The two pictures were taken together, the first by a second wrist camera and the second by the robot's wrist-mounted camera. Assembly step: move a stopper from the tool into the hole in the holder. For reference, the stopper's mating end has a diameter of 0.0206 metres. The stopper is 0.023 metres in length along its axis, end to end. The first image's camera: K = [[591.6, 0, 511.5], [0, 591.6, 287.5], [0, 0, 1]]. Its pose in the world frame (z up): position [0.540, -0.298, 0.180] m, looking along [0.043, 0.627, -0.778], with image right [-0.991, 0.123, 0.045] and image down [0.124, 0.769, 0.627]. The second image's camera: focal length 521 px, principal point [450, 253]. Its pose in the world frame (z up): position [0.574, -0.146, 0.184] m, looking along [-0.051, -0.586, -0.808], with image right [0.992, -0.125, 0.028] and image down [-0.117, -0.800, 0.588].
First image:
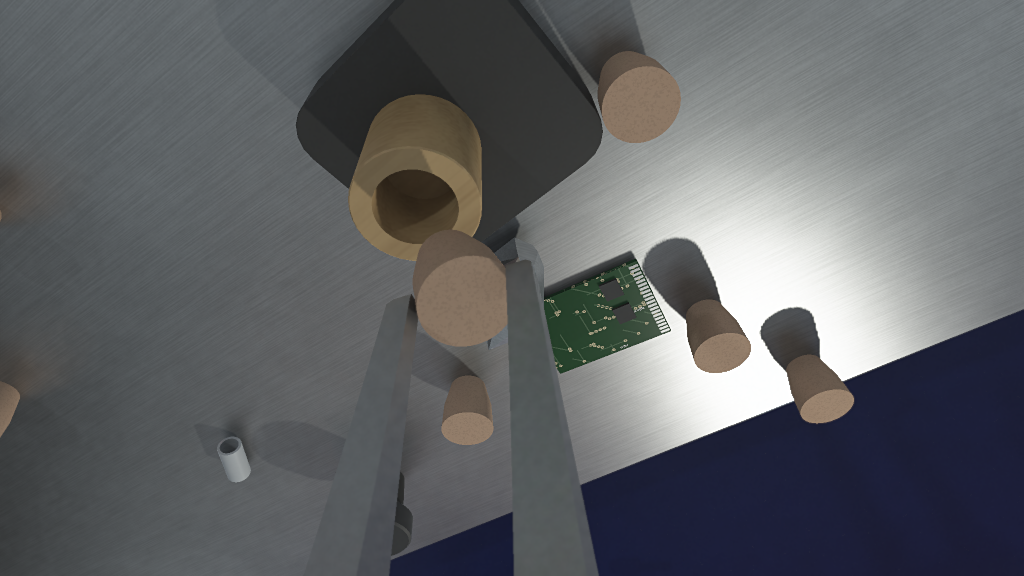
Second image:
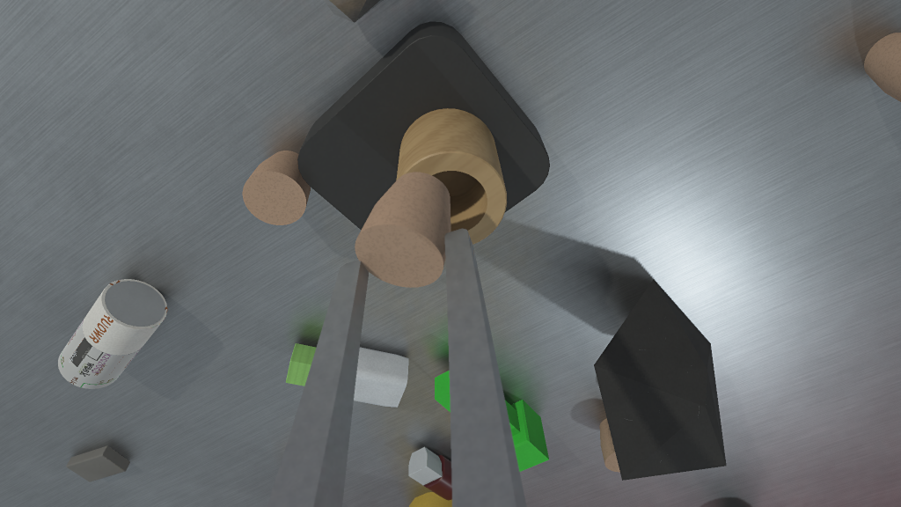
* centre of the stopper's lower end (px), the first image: [448, 259]
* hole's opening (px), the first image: [415, 208]
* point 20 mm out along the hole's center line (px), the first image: [408, 255]
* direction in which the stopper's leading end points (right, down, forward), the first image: [-0.27, -0.44, 0.85]
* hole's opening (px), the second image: [450, 203]
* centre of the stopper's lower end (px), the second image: [421, 195]
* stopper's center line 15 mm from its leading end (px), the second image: [407, 234]
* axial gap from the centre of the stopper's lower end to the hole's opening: 10 mm
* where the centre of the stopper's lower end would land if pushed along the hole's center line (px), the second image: [422, 177]
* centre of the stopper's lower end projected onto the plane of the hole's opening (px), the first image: [450, 236]

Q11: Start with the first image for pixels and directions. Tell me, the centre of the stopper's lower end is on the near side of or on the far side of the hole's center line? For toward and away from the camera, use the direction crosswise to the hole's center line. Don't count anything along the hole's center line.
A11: far side

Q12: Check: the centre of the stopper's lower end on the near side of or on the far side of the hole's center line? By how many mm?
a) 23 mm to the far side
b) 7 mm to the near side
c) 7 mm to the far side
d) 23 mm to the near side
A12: c

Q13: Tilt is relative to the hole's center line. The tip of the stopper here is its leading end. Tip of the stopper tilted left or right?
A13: Left

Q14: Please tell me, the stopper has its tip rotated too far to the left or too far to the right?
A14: Too far to the left.

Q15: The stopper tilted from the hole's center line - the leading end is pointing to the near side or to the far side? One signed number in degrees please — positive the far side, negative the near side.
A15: 13

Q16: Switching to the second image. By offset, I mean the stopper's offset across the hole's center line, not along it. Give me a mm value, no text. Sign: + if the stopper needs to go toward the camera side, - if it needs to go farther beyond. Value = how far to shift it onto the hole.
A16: -9

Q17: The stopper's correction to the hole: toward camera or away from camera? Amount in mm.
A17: Away from camera, 9 mm.
